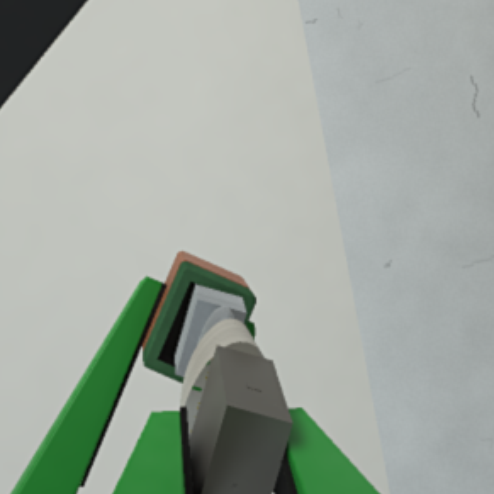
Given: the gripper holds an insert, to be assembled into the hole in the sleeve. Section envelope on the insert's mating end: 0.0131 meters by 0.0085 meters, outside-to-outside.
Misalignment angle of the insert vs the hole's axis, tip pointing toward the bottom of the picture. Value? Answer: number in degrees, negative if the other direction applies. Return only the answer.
-6
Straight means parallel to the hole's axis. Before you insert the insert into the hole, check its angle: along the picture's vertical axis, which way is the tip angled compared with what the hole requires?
Up
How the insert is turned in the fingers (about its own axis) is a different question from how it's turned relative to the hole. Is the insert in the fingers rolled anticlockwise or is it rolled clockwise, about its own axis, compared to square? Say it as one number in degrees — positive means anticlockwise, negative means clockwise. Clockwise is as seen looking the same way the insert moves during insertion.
-17
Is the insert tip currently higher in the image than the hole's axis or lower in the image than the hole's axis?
Higher
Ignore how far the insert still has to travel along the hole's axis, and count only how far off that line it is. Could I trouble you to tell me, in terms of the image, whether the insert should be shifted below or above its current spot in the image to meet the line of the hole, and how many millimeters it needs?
Below, 1.8 mm
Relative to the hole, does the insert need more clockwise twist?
Yes.
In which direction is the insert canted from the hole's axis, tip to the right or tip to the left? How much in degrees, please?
1 degree right
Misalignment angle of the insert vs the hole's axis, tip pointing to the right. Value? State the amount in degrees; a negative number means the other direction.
1
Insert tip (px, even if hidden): (208, 325)
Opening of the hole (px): (200, 331)
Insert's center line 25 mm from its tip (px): (216, 377)
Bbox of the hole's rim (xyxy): [157, 281, 243, 382]
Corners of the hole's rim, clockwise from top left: (190, 281), (243, 304), (210, 382), (157, 359)
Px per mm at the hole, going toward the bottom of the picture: 5.7
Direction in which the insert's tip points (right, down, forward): [-0.02, -0.02, 1.00]
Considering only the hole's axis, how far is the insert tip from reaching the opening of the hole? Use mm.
Hard to tell from nearly end-on: about 0 to 18 mm. A side view would help.
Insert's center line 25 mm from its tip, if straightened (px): (219, 358)
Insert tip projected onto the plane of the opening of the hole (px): (206, 321)
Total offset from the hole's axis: 2.2 mm
